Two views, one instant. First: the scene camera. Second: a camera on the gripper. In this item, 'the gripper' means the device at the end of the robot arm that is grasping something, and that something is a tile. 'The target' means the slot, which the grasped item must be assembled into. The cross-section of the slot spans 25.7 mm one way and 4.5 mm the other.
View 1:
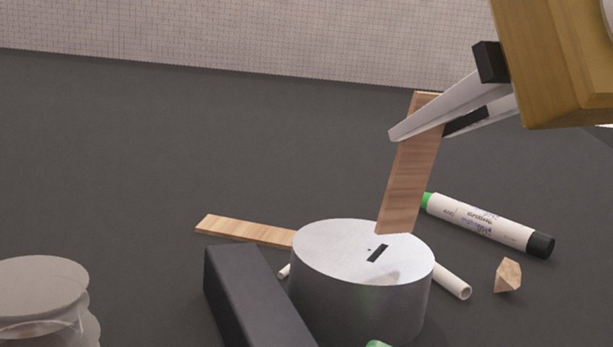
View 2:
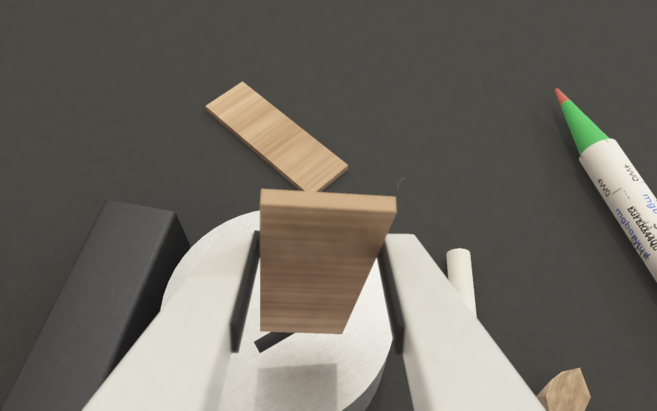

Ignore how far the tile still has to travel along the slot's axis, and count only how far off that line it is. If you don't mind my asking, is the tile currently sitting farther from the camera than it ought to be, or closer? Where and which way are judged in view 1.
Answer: closer
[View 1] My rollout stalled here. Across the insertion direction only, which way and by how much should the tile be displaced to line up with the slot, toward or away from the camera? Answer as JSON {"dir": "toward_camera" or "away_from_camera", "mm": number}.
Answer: {"dir": "away_from_camera", "mm": 1.0}
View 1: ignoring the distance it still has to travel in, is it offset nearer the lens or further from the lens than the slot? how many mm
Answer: nearer the lens, 1.0 mm
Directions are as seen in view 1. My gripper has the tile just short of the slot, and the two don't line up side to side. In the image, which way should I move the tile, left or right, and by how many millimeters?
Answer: Left, 6.4 mm
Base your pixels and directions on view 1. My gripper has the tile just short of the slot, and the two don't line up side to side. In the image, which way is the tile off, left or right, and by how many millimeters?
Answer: Right, 6.4 mm
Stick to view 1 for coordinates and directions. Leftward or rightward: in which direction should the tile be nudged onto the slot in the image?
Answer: Leftward
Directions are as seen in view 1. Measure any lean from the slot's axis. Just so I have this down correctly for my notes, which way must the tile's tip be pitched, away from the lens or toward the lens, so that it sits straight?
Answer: Away
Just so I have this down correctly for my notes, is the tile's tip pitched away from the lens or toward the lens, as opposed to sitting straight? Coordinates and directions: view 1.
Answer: Toward
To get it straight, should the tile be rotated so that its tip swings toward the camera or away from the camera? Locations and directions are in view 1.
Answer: Away from the camera
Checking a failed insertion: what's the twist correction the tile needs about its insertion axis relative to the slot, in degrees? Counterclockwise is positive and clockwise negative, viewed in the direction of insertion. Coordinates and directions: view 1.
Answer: 32°
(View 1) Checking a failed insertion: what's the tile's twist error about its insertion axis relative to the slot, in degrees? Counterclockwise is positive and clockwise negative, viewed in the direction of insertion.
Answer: -32°
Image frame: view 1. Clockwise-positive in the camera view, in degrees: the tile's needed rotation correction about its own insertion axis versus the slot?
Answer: -32°
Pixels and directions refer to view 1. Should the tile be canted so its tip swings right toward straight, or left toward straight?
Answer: Right
